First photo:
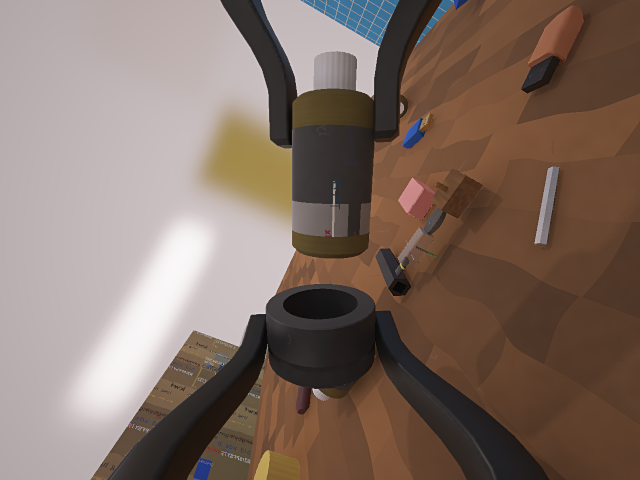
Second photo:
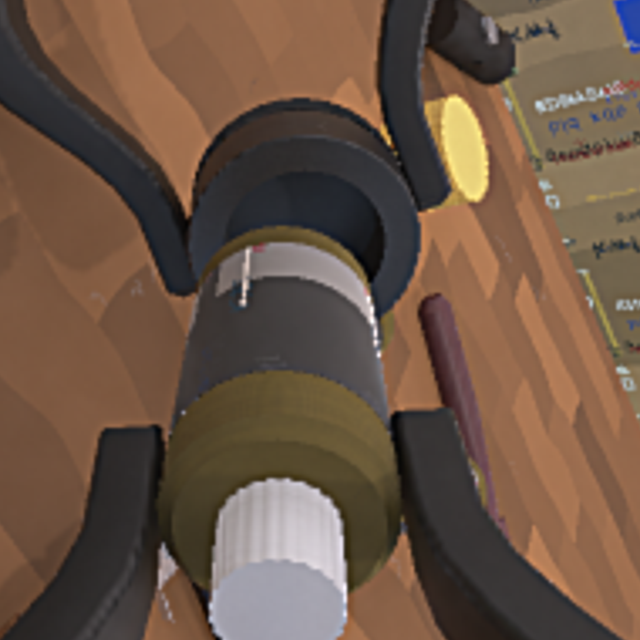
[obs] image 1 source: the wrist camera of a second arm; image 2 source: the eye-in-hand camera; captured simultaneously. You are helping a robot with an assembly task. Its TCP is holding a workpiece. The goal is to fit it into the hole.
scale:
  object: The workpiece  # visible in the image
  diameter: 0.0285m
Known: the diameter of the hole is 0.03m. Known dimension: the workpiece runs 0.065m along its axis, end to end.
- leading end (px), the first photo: (329, 249)
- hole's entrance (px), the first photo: (320, 302)
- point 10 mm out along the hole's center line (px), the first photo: (319, 278)
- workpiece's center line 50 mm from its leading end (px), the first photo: (334, 107)
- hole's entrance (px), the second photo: (304, 246)
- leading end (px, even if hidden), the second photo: (283, 299)
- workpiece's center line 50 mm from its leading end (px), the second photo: (279, 512)
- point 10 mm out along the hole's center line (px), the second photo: (308, 271)
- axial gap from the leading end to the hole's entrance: 22.2 mm
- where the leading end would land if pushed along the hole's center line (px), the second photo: (278, 240)
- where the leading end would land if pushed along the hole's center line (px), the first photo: (331, 304)
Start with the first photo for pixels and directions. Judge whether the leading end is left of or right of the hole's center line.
right
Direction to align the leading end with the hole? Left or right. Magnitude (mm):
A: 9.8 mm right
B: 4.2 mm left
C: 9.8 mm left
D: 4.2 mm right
B
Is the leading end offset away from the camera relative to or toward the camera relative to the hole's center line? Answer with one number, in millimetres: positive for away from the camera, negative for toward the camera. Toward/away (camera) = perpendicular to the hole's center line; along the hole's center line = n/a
-2.8
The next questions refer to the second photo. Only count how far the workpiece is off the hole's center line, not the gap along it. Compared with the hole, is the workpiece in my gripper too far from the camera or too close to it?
It's too close to the camera.
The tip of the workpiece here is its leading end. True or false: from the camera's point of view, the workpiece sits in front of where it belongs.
True
